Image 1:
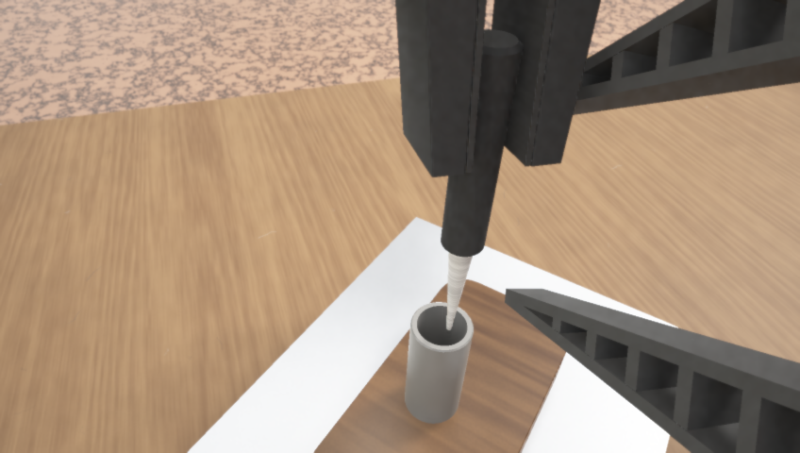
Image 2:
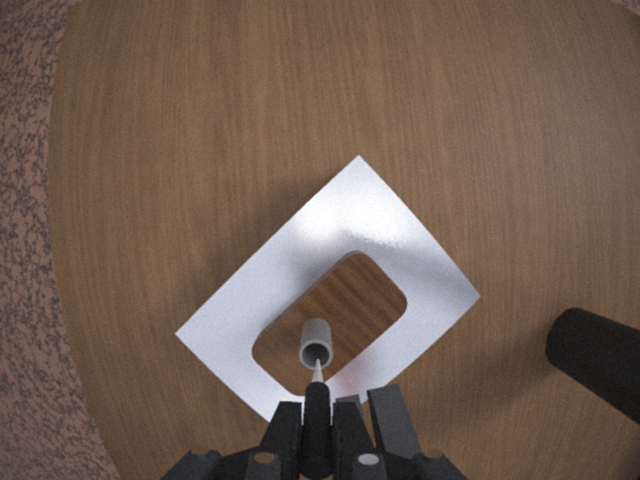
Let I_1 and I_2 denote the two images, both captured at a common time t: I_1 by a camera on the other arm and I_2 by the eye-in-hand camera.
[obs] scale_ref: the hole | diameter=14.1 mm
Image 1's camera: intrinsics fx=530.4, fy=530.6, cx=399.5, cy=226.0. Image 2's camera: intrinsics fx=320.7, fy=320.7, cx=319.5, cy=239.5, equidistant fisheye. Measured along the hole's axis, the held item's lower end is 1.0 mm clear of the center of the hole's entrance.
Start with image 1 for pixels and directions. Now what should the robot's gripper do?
It's lined up and straight, so push it straight in.
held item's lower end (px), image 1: (448, 328)
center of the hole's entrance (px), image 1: (442, 325)
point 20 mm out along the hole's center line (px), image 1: (449, 274)
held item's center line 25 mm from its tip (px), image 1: (459, 263)
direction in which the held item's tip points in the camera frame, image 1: [-0.04, 0.76, 0.65]
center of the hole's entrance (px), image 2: (315, 355)
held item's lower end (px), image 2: (317, 360)
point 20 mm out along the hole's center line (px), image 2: (315, 373)
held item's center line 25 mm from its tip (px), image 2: (317, 383)
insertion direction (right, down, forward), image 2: [0.00, -0.07, 1.00]
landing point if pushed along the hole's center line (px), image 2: (317, 359)
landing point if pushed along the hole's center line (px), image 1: (448, 330)
